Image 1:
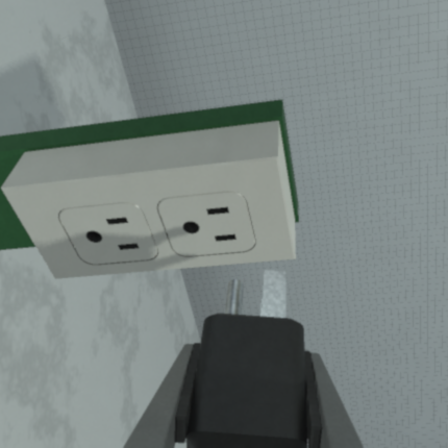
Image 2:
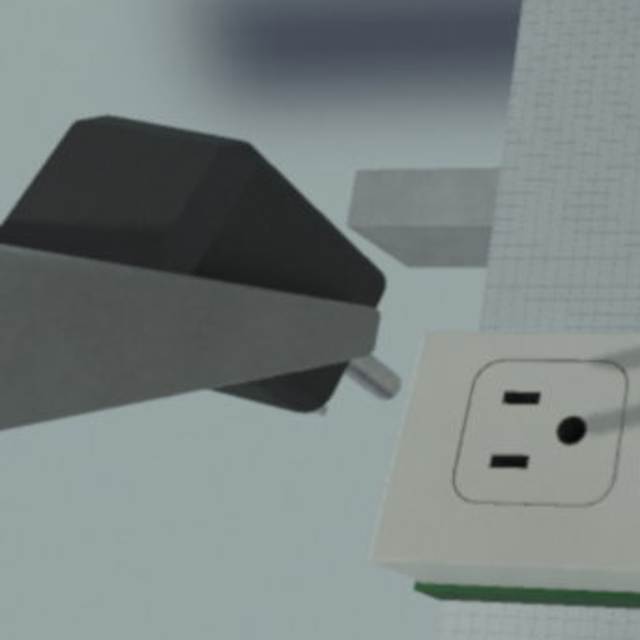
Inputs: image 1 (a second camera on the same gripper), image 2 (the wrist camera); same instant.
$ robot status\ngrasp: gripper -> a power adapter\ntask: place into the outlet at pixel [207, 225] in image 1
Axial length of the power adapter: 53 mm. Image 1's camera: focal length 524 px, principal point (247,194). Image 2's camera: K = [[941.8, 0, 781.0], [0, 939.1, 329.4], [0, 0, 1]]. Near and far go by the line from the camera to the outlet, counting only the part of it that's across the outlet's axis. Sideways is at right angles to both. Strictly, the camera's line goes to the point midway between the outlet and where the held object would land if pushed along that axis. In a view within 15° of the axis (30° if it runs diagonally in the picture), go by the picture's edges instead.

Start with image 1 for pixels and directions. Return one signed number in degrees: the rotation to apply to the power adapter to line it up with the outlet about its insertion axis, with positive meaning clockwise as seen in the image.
-12

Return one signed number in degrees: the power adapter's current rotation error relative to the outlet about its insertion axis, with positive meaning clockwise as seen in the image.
12

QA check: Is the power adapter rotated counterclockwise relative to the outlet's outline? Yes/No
No

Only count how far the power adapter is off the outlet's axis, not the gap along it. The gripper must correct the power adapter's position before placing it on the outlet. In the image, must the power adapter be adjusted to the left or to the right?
To the left

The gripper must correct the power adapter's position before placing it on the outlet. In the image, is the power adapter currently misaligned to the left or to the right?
To the right

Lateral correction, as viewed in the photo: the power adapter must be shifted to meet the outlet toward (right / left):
Left

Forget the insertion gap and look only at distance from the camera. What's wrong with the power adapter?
Too close to the camera.

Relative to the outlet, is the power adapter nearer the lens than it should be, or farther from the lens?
Nearer
